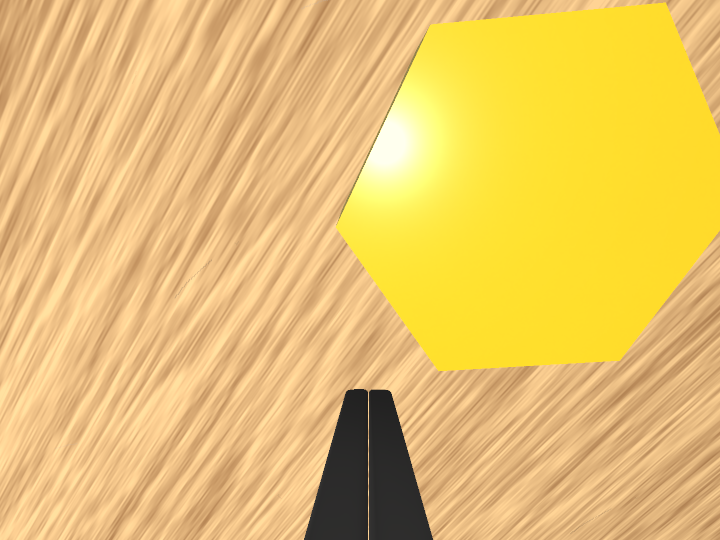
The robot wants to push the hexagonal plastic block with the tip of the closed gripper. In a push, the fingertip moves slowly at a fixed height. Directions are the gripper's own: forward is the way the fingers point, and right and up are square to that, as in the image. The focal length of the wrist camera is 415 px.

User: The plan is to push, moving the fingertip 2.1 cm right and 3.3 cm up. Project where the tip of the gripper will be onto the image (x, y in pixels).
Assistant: [444, 295]

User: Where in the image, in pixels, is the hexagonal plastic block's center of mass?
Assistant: [517, 203]

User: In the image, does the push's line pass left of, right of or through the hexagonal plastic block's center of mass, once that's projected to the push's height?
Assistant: Through it

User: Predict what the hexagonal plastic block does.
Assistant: It slides along with almost no turn.

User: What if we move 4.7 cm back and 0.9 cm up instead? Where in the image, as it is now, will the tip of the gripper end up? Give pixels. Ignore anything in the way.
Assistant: [368, 509]

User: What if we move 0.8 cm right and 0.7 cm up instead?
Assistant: [394, 376]

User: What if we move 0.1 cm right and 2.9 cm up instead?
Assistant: [373, 309]

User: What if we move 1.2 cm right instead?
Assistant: [406, 397]
